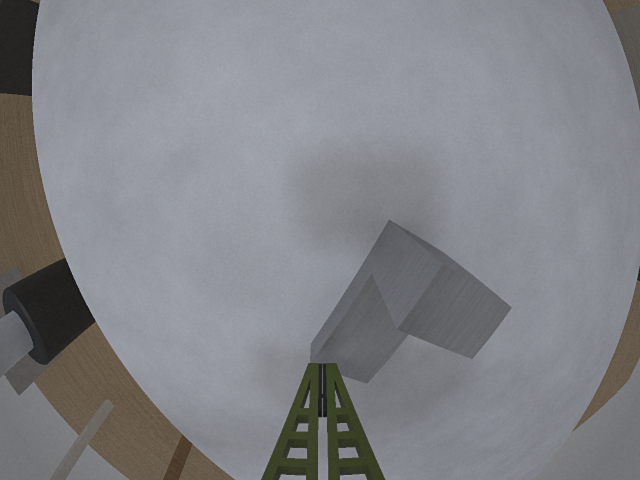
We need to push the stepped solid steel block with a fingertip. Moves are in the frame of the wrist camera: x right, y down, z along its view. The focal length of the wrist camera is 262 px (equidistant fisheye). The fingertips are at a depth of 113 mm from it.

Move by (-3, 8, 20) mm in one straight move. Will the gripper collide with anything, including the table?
Yes.
